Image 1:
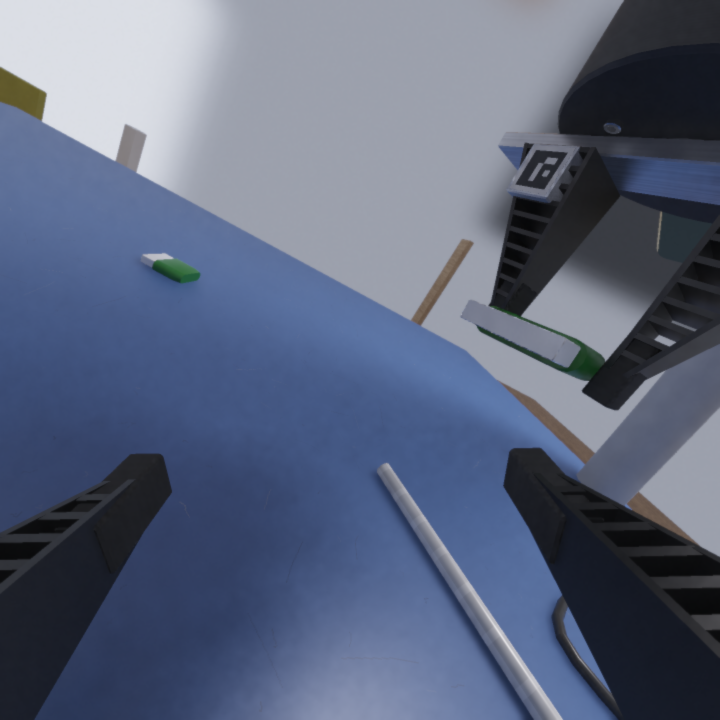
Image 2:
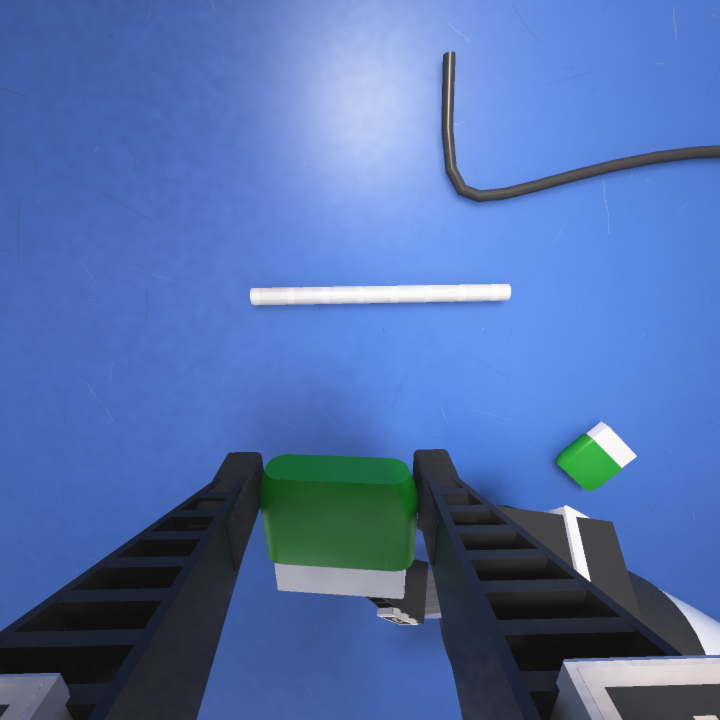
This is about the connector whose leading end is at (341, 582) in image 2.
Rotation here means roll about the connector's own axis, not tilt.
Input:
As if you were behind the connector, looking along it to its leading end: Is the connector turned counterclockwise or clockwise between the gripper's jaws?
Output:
clockwise
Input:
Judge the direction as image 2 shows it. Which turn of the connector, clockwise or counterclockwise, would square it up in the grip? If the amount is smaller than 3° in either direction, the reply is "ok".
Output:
counterclockwise
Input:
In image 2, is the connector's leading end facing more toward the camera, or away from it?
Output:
away
